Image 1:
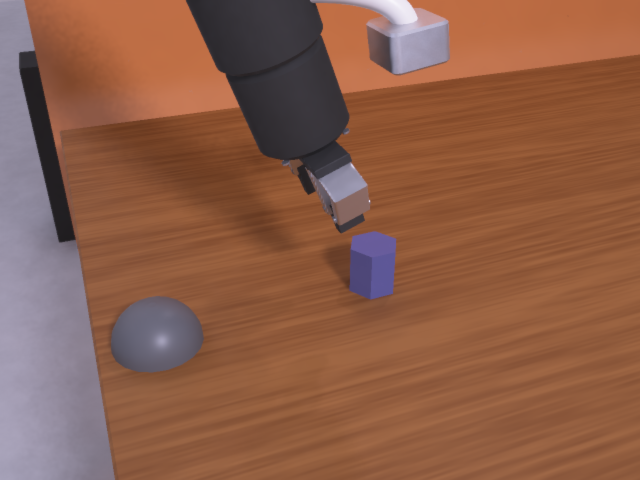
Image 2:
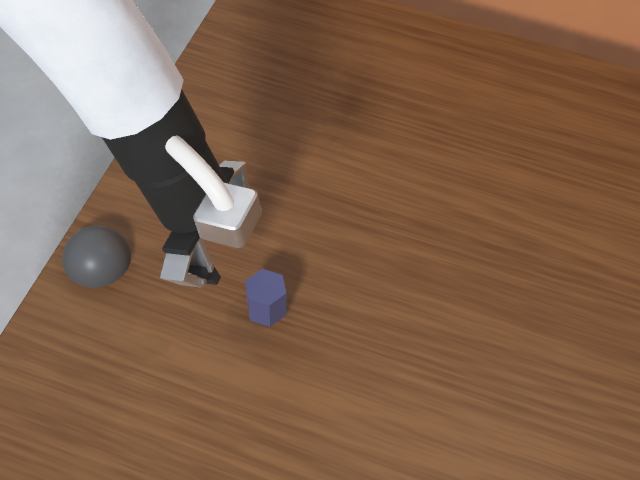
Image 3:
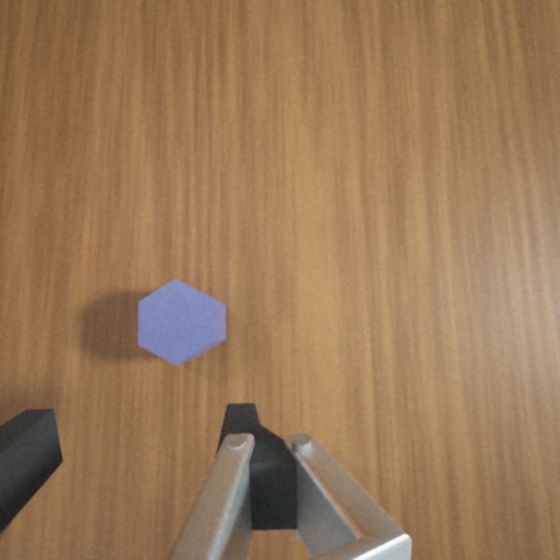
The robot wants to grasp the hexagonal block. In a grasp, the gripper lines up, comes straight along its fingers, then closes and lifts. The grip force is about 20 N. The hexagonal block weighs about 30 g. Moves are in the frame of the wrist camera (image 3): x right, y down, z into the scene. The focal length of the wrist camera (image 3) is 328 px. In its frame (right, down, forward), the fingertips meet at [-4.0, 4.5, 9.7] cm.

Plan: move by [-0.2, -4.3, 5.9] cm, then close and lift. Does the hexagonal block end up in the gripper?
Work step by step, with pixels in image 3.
Open fingertips: [137, 286] and [243, 284]
Their height above the table: 2.6 cm
Way in: clear.
The fingers overlap it by 1.5 cm from their tips.
Width at the pads: 3.2 cm
Once gripped, the pads press on it head-on.
Weight: about 30 g
Center of mass: [187, 322]
The pads can hold that.
Answer: Yes.

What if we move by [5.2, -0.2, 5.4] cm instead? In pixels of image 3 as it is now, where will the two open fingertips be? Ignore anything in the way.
[251, 376] and [359, 373]

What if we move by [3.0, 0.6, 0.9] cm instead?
[172, 440] and [326, 436]

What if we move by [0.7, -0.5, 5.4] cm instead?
[154, 369] and [263, 366]

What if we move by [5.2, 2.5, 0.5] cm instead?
[235, 509] and [395, 504]
